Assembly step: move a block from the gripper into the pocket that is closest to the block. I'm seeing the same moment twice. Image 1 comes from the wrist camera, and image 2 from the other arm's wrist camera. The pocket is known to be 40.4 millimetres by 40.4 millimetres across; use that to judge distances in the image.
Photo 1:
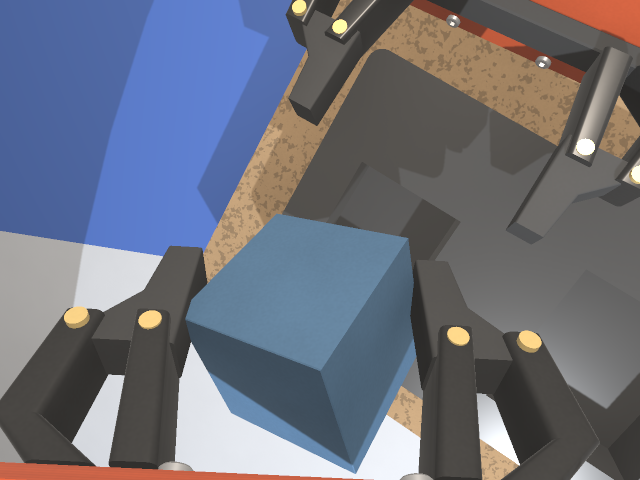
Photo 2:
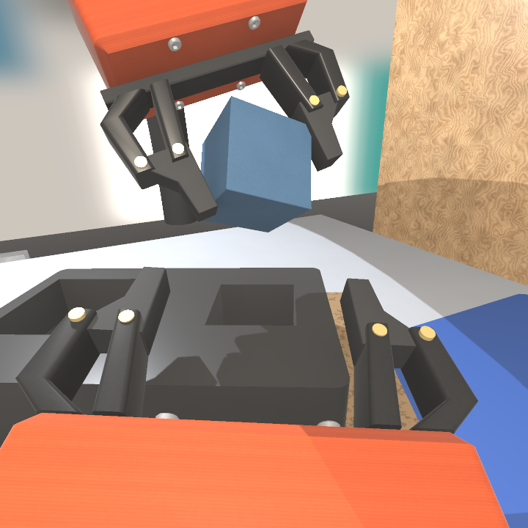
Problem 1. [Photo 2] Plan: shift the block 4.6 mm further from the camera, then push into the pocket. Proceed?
Not yet. That move goes the wrong way. Swing the block's tail end 4° to the left and 34° nearer to the camera, pivoting on its leading end. Turn it 30° clockwise, as seen from its tail end. Shift the block 4.6 mm nearer to the camera. Then slide it straight in.
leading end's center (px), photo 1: (350, 279)
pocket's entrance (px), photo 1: (380, 238)
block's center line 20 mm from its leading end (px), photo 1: (313, 331)
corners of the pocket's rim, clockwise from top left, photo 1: (361, 161), (460, 221), (398, 313), (307, 254)
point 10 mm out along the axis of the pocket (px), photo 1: (376, 244)
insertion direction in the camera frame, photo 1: [0.26, -0.18, 0.95]
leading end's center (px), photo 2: (250, 214)
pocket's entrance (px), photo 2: (254, 302)
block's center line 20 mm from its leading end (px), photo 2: (252, 174)
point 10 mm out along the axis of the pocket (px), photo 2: (253, 284)
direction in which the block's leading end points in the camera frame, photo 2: [-0.03, 0.98, -0.21]
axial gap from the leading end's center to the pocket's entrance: 43.0 mm
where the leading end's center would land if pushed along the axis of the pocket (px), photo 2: (254, 298)
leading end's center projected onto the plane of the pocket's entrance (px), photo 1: (374, 249)
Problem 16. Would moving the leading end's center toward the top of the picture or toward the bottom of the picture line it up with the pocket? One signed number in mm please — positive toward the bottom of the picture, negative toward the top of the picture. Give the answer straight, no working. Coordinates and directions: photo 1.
-4.1
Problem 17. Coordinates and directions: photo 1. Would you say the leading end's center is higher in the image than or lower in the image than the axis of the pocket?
lower
